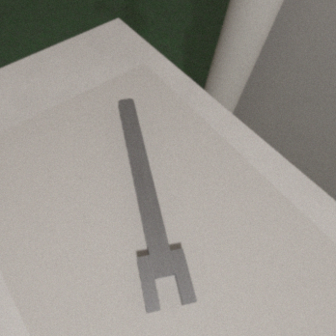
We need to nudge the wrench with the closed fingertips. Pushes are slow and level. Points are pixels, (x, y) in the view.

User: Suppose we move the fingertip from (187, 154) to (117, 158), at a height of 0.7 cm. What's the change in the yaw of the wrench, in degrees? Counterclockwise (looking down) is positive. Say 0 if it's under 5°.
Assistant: 20
